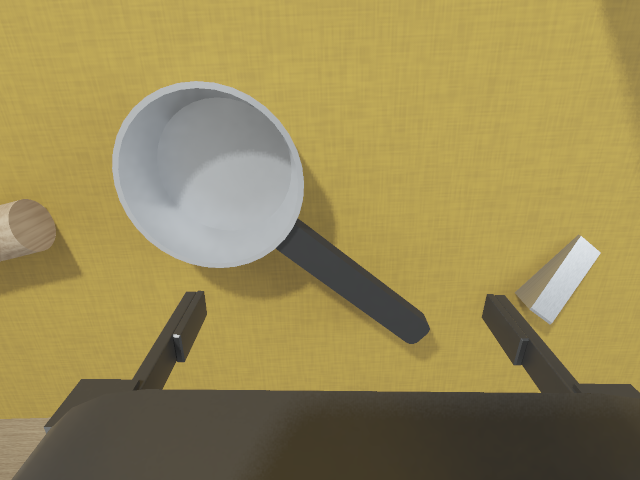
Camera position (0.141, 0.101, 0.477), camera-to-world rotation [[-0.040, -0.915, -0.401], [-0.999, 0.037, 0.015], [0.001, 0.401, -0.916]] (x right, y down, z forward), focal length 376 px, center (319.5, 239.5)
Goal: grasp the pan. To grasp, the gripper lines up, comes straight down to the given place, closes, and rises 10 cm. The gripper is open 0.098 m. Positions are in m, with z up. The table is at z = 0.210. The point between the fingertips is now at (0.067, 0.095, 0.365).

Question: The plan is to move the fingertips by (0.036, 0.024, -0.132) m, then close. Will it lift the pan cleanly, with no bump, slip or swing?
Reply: No
